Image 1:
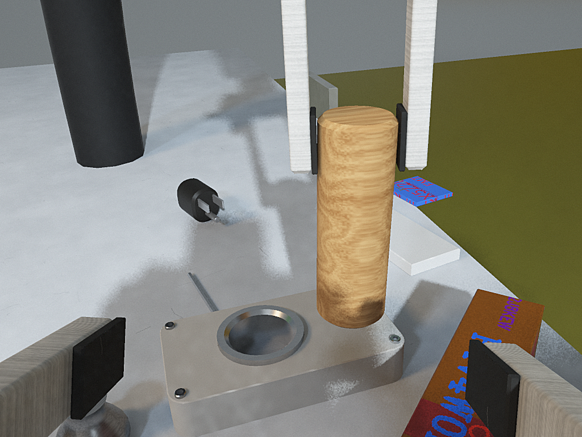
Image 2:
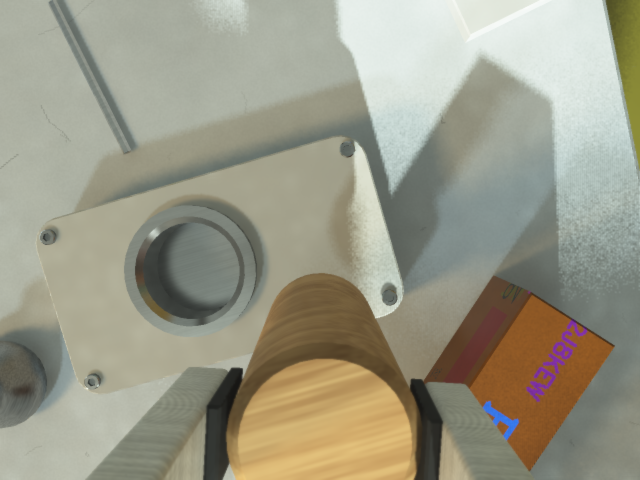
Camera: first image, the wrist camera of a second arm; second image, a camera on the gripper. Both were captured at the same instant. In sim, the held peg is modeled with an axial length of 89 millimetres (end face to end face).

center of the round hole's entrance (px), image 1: [260, 330]
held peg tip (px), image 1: [350, 309]
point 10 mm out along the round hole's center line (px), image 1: [258, 313]
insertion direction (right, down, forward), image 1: [0.05, 0.90, 0.44]
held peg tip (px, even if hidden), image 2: [320, 323]
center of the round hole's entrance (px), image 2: [189, 271]
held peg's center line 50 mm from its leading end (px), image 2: [322, 372]
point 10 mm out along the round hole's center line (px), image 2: [182, 275]
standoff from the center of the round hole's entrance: 19.2 mm
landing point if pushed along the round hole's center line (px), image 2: [321, 312]
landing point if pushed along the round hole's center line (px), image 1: [350, 343]
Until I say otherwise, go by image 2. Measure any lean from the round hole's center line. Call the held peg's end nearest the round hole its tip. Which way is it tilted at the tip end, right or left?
left
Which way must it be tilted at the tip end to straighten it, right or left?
right
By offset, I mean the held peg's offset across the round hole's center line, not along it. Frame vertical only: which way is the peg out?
Toward the bottom
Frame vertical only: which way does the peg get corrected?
Toward the top
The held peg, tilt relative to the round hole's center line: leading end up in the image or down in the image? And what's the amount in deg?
up, 1°
